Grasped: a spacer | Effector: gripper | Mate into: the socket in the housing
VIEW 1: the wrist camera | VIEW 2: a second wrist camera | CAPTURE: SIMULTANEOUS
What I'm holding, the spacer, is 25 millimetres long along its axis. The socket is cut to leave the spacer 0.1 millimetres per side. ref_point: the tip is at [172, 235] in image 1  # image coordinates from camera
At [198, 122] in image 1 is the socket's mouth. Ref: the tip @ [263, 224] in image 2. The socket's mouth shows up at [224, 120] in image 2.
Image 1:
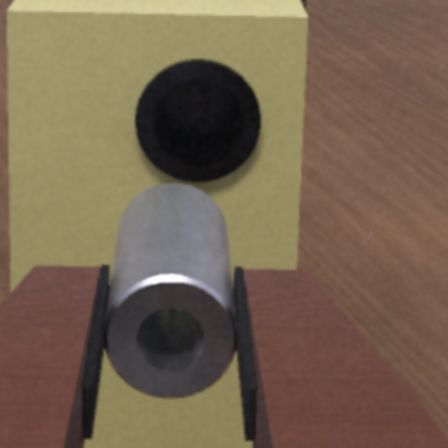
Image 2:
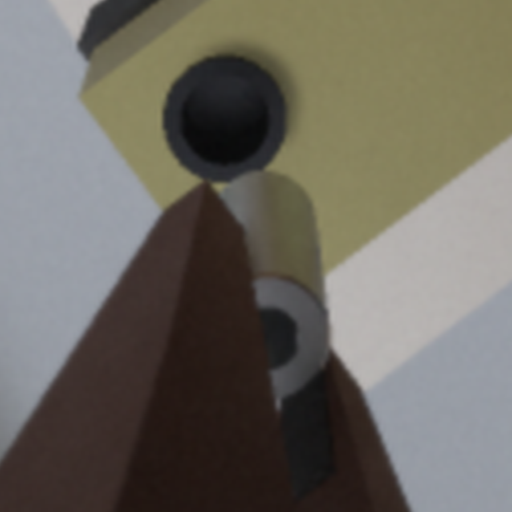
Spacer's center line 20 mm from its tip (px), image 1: [171, 315]
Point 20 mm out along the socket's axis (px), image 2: [224, 179]
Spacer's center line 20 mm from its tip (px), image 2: [266, 312]
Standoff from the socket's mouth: 31.5 mm
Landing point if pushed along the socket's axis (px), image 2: [258, 123]
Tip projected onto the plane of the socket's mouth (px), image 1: [175, 146]

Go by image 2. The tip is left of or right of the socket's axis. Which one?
Right

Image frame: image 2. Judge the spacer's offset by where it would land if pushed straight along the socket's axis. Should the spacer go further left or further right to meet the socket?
left

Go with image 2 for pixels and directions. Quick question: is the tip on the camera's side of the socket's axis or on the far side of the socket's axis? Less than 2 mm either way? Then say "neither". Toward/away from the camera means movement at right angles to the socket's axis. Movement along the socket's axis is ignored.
neither

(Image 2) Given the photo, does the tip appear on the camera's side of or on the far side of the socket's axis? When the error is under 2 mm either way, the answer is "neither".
neither

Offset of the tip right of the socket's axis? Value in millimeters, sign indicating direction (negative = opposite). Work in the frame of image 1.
-3.0
